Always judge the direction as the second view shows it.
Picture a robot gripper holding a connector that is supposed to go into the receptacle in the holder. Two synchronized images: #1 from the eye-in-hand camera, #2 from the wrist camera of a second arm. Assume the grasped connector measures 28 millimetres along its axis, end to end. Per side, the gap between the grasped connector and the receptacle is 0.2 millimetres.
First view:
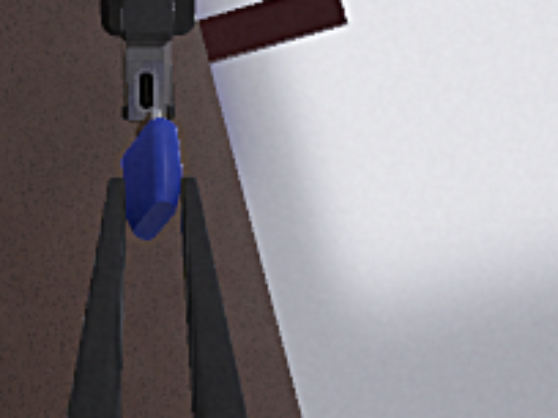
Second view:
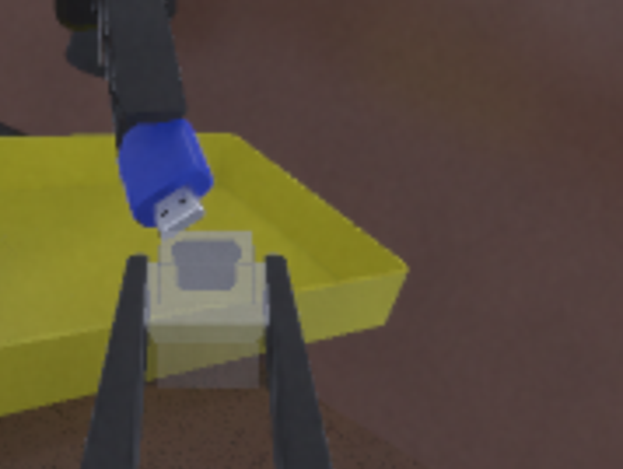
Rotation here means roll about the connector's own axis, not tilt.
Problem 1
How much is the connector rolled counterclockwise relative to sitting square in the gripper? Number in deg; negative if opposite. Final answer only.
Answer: +32

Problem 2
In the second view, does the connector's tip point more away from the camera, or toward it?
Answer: Toward
